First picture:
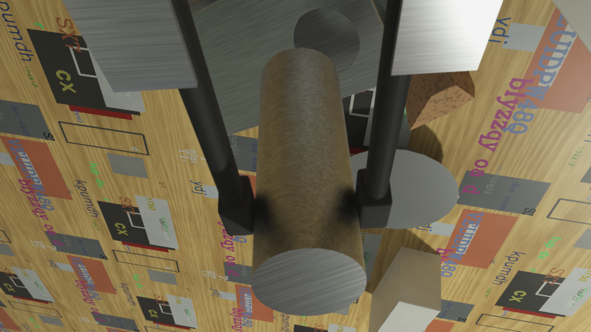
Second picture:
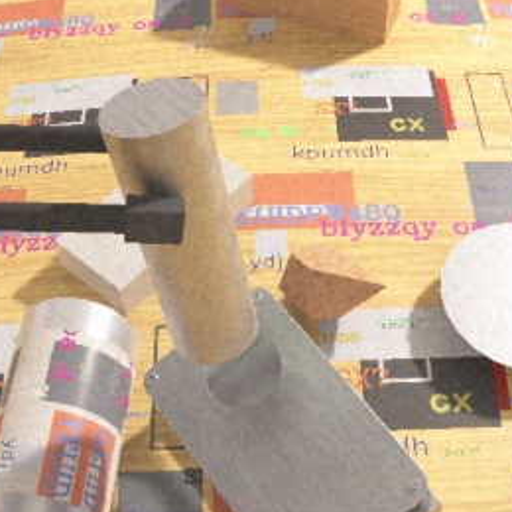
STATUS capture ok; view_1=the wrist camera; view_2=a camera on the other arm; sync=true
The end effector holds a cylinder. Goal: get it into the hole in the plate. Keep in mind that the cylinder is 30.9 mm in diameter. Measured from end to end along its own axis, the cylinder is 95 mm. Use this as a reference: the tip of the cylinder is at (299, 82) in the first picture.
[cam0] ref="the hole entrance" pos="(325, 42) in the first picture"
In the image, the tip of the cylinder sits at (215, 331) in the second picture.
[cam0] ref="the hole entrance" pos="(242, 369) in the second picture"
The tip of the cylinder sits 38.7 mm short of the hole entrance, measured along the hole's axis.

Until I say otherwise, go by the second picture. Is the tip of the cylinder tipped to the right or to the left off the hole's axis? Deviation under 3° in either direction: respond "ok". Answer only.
Left
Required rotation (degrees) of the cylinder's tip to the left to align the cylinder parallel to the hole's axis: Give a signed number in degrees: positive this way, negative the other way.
-4
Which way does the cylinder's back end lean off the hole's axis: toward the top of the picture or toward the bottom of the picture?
Up
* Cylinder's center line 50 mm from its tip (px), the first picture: (303, 169)
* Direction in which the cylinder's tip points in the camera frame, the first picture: [-0.02, -0.68, 0.73]
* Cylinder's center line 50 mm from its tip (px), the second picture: (184, 224)
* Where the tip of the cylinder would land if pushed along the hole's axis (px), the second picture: (242, 369)
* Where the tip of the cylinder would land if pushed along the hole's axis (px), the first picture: (325, 42)
